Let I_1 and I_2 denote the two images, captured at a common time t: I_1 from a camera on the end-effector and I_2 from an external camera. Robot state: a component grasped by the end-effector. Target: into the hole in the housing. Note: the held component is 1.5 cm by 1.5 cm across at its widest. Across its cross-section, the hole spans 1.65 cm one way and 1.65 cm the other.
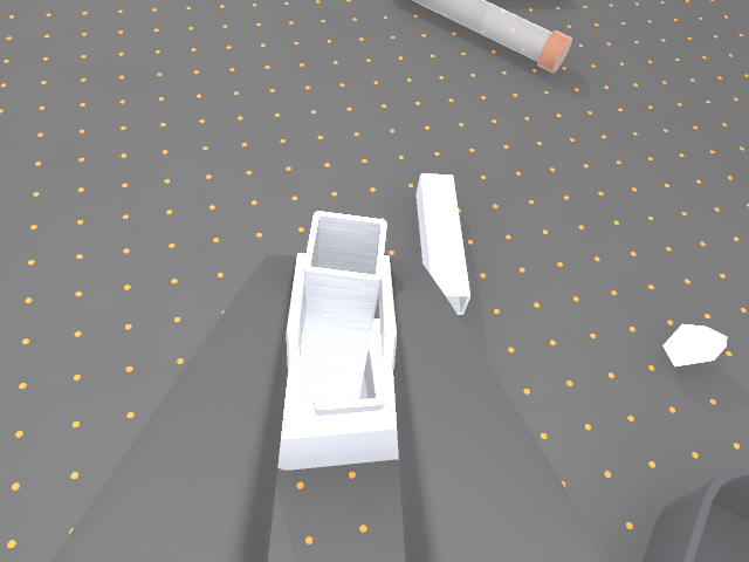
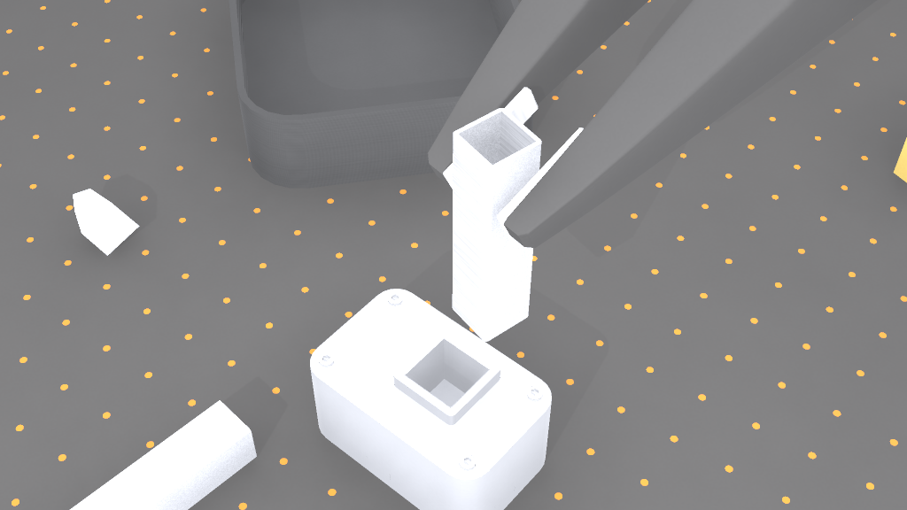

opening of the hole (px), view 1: (347, 375)
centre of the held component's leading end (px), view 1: (334, 379)
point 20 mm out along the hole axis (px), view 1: (350, 345)
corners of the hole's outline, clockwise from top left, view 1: (319, 353), (369, 350), (376, 397), (323, 401)
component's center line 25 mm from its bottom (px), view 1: (338, 336)
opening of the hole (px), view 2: (447, 371)
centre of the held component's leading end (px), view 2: (490, 311)
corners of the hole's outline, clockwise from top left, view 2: (405, 374), (443, 337), (489, 368), (450, 406)
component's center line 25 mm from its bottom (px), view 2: (492, 249)
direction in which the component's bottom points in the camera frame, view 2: [0.00, 0.66, 0.75]
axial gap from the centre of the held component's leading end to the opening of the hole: 21.0 mm
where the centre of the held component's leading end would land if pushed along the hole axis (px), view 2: (488, 358)
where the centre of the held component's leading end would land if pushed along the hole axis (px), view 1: (331, 408)

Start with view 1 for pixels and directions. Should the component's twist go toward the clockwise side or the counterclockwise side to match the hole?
counterclockwise

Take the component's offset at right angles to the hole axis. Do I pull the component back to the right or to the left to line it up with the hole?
right

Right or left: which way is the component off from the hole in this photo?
It's off to the left.

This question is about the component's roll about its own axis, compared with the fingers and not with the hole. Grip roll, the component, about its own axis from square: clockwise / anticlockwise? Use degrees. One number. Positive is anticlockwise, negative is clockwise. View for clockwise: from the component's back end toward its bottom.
-6

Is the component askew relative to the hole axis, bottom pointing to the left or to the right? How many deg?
0°

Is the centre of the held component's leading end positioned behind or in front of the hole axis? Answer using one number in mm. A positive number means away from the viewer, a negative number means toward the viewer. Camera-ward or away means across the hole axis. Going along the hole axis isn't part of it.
-11.7

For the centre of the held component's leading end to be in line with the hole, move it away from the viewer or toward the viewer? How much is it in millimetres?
11.7 mm away

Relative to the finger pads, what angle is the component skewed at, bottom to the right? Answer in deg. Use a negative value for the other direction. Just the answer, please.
-2
